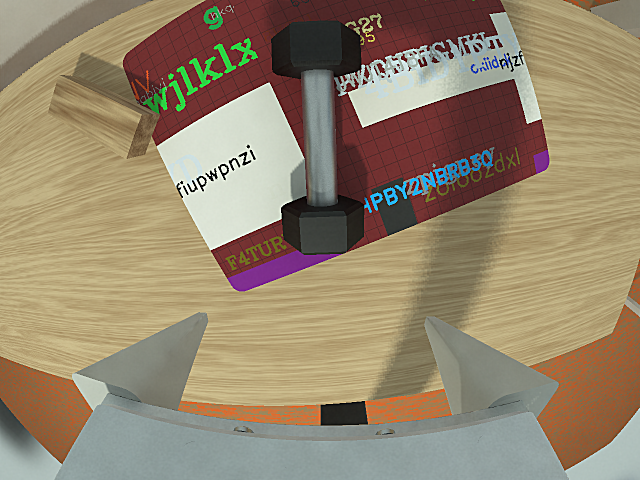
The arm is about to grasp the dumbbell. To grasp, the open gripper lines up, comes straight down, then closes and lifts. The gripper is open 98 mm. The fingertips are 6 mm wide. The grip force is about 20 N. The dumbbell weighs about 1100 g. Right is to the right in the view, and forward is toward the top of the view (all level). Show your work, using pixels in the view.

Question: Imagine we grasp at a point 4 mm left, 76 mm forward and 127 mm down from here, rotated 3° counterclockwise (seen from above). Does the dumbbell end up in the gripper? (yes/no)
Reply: Open fingertips: [248, 135] and [376, 130]
Their height above the table: 23 mm
Way in: clear.
The fingers overlap it by 18 mm from their tips.
Width at the pads: 23 mm
Once gripped, the pads press on it head-on.
Weight: about 1100 g
Center of mass: [319, 138], 5 mm horizontally from the middle of where it's gripped
The pads can hold that.
Answer: yes
